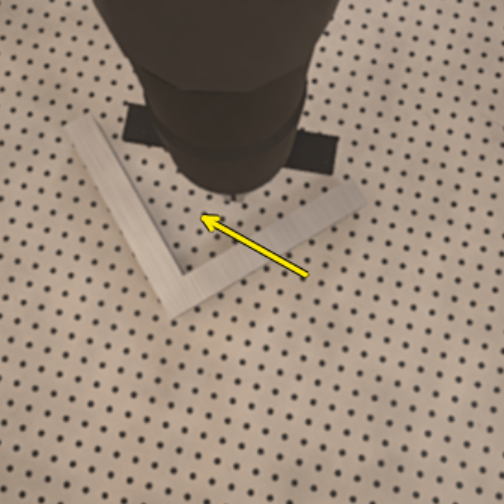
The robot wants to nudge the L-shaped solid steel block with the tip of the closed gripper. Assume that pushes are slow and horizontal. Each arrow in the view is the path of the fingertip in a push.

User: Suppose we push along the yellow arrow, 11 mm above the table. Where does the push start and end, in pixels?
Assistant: From (305, 274) to (204, 218)

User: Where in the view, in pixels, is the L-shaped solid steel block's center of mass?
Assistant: (199, 227)

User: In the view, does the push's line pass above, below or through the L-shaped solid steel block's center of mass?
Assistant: Above it

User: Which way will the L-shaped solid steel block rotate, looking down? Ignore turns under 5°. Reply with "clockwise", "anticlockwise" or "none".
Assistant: anticlockwise
